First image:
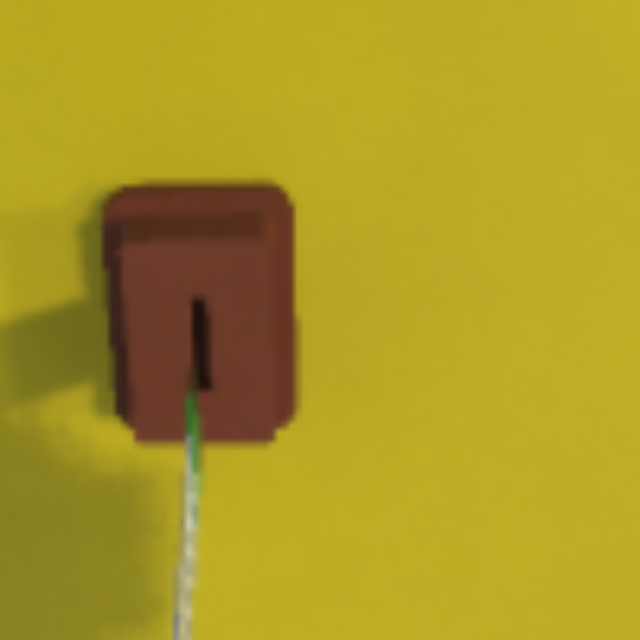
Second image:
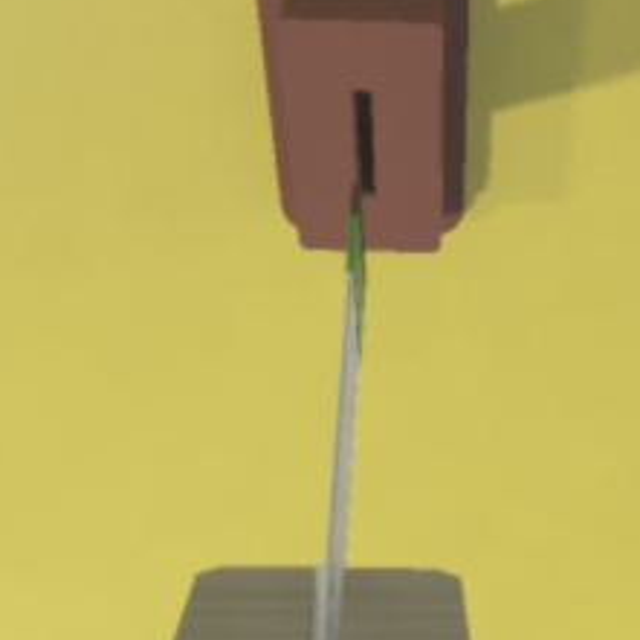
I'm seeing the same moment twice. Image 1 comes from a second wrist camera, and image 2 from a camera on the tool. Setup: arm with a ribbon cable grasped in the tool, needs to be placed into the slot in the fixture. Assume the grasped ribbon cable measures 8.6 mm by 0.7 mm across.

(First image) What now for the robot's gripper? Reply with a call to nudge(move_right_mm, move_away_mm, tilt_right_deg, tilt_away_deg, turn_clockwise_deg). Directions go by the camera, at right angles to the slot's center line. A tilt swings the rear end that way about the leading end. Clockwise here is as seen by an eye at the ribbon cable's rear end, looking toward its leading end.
nudge(0.0, 0.0, 0, 0, 0)
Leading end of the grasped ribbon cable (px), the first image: (195, 413)
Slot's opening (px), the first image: (199, 345)
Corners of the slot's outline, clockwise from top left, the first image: (189, 299), (205, 299), (210, 390), (194, 391)
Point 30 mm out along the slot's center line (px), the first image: (187, 552)
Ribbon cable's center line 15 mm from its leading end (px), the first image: (189, 520)
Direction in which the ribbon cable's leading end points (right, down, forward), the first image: [0.00, -0.58, 0.81]
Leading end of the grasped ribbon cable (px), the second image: (359, 230)
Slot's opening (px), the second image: (365, 146)
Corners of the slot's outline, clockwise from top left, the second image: (354, 92), (371, 93), (375, 196), (360, 195)
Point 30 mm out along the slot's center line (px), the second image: (346, 408)
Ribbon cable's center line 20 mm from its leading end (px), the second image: (346, 417)
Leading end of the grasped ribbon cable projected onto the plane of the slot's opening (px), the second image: (365, 146)
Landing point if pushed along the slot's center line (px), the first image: (199, 345)
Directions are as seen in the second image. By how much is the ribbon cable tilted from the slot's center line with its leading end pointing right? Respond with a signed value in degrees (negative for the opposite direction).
0
